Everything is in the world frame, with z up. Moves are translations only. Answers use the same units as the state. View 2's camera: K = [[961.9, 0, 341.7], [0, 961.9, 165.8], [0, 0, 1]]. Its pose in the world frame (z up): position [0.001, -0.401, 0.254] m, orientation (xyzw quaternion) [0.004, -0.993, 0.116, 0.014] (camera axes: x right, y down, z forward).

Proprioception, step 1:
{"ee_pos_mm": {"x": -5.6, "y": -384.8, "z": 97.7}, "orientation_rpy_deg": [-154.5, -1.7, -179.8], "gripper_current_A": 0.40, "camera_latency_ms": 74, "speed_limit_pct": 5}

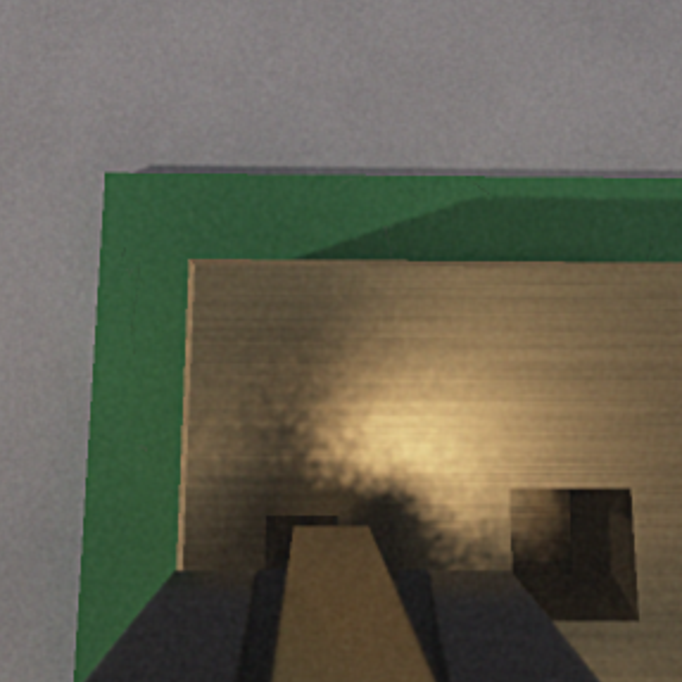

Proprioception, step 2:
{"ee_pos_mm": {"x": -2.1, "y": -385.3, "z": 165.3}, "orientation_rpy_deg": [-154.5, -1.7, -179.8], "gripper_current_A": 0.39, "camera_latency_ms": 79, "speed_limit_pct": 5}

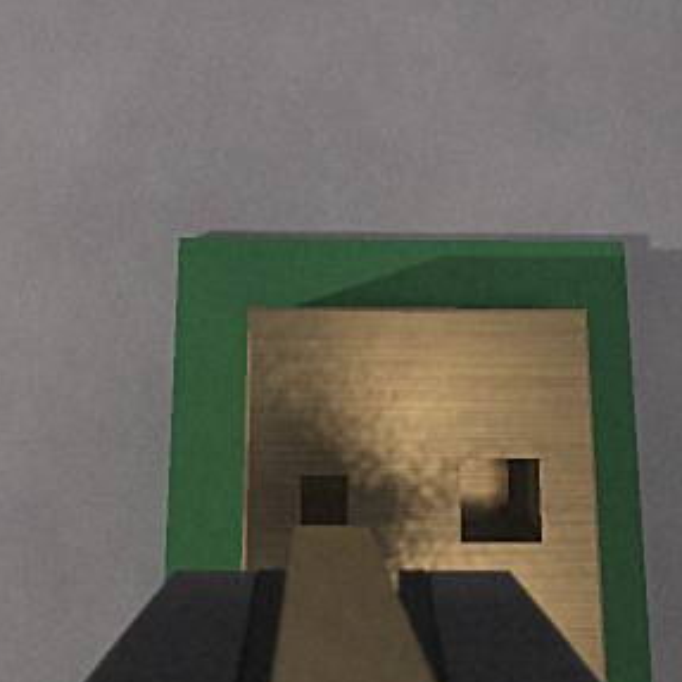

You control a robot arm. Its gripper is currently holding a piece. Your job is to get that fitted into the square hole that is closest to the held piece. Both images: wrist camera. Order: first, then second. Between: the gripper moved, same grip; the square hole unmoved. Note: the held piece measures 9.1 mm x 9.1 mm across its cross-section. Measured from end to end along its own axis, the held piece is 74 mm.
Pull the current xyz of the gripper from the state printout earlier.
{"x": -2.1, "y": -385.3, "z": 165.3}
